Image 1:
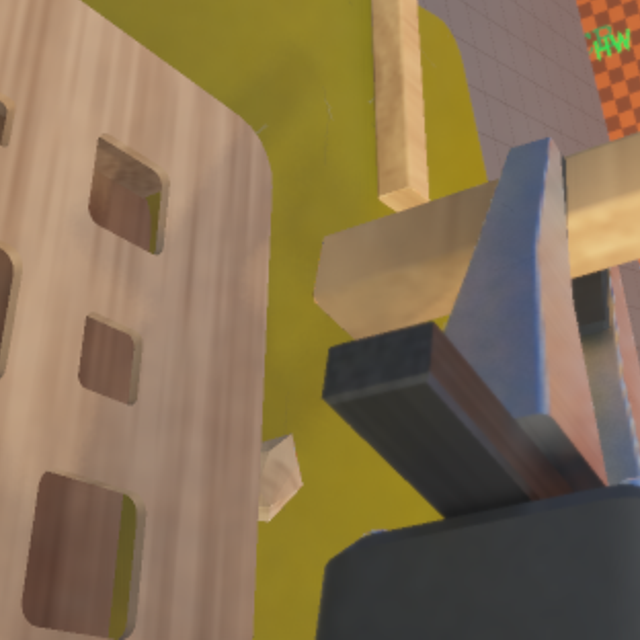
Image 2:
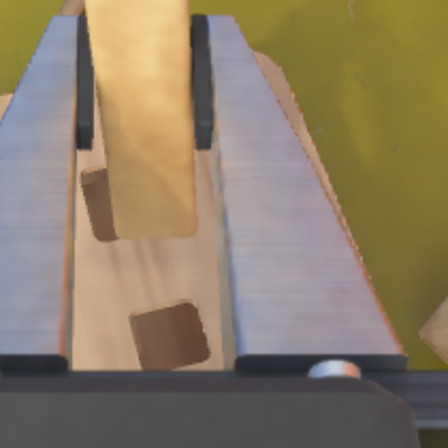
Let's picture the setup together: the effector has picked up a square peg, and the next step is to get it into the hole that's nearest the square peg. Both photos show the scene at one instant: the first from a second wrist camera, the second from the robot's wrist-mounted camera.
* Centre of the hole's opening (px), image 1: [111, 358]
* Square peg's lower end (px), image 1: [340, 288]
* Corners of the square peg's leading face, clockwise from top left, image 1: [322, 232], [368, 278], [358, 345], [310, 300]
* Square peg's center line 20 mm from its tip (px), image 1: [457, 252]
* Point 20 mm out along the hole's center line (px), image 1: [210, 328]
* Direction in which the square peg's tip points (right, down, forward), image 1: [-0.89, 0.30, 0.34]
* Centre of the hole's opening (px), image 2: [169, 335]
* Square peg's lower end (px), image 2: [155, 204]
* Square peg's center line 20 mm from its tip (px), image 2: [149, 128]
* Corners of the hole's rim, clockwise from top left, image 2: [126, 312], [194, 295], [213, 359], [143, 376]
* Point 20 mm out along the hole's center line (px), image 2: [164, 280]
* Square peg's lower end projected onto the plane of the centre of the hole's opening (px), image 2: [166, 339]
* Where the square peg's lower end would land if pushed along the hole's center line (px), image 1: [108, 361]
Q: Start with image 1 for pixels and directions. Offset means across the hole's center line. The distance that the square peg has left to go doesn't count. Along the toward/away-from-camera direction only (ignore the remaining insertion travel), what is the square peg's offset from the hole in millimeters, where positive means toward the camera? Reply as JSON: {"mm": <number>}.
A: {"mm": 1}
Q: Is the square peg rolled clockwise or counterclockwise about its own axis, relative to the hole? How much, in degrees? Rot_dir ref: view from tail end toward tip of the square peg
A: 13° clockwise
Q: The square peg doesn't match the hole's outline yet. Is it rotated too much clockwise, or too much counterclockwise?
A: It's rotated too much clockwise.
